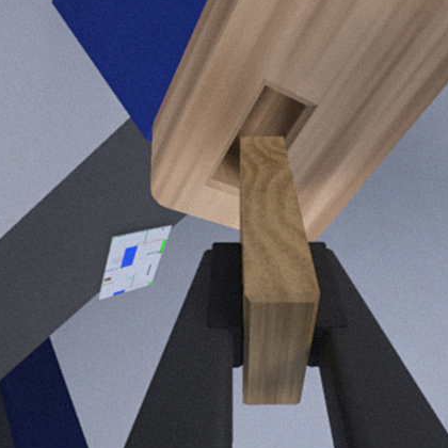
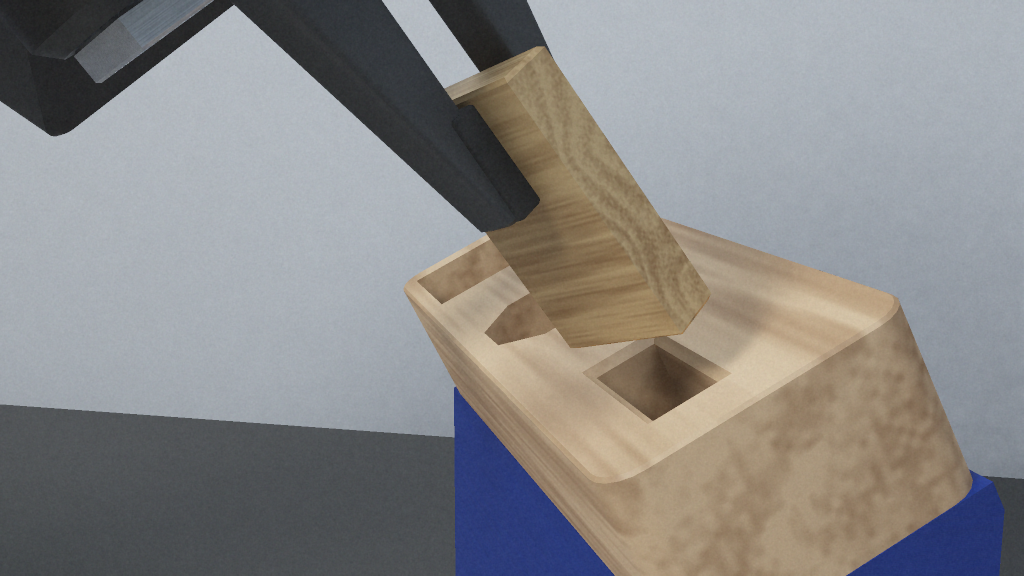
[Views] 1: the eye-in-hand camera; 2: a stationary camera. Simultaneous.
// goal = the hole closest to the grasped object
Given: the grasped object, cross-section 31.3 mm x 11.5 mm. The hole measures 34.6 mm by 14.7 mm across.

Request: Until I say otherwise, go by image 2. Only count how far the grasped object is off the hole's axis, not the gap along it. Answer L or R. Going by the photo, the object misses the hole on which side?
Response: R

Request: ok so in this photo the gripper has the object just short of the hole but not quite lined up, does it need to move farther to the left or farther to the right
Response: farther to the left

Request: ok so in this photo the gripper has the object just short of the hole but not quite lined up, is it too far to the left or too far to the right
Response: too far to the right

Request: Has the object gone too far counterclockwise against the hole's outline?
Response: Yes

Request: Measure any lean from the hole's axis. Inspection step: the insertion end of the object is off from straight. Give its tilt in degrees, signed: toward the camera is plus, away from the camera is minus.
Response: -2°

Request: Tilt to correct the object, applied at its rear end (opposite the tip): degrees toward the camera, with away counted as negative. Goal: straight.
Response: -2°

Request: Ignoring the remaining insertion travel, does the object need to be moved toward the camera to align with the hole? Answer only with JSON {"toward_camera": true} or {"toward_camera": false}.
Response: {"toward_camera": false}

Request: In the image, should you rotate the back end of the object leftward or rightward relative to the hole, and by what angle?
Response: Rightward, 9°

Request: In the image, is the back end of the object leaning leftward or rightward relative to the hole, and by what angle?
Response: Leftward, 9°
